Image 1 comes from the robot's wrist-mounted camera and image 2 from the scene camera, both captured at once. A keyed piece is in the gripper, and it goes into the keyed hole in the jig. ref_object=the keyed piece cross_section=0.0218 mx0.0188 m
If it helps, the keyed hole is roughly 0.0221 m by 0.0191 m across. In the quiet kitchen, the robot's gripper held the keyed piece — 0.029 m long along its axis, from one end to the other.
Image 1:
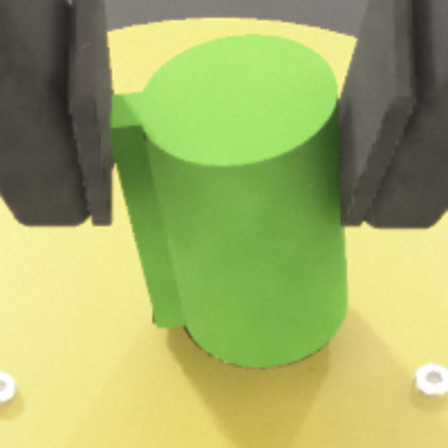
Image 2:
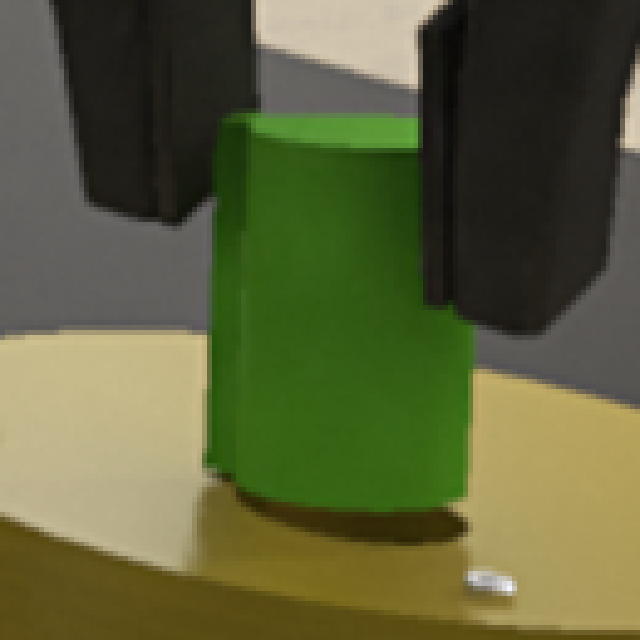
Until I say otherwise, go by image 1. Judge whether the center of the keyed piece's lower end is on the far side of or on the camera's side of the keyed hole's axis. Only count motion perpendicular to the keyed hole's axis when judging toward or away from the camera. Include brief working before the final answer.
Image 1: leading end at (265, 301), keyed hole at (260, 304)
Image 2: leading end at (350, 486), keyed hole at (351, 509)
Let g be the gap along the axis, d the offset away from image 1's camera, and s the offset to the right in image 1
s ≈ 0.6 mm
In image 1 it looks 0.3 mm out along the axis: 0.65 g + 0.76 d = 0.3
In image 2 it looks 1.9 mm out along the axis: 0.96 g + 0.23 d - 0.13 s = 1.9
Solving: g = 2.5 mm, d = -1.7 mm
=> camera's side

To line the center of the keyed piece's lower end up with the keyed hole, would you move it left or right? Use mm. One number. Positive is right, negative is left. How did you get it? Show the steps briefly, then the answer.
Leading end at (265, 301), keyed hole at (260, 304)
Gap along the axis ≈ 2.4 mm
Pushed straight in, it lands at (264, 315)
Its miss has a component of 5.1 px right
Scale that way ≈ 8.65 px/mm
Offset = 5.1 / 8.65 = 0.6 mm
=> -0.6

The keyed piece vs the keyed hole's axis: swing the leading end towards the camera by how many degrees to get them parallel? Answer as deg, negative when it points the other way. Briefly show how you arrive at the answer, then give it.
Leading end at (265, 301)
20 mm back along its center line: (247, 171)
If it were straight, that would be at (269, 170)
The difference has a component of 0.0 px towards the camera
At about 6.91 px/mm, that's 0.0 / 6.91 = 0.0 mm
Its tail end leans asin(0.0 / 20) = 0° that way
=> 0

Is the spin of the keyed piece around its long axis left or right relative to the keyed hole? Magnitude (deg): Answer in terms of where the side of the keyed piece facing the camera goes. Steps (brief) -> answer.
Across its leading end, its midline runs from (170, 311) to (361, 292)
Matched to the keyed hole, that would run from (170, 311) to (361, 292)
So it's rolled about 0°
=> 0°

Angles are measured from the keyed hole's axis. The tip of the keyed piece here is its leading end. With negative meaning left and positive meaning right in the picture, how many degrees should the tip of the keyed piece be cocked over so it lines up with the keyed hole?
-6°

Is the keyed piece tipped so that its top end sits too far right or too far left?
left
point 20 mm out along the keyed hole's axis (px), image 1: (263, 176)
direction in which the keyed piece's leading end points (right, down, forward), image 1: [0.15, 0.60, 0.79]
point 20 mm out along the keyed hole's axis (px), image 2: (386, 275)
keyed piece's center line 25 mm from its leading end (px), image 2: (364, 184)
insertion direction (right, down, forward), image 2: [-0.10, 0.97, 0.21]
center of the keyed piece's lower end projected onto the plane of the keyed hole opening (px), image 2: (346, 514)
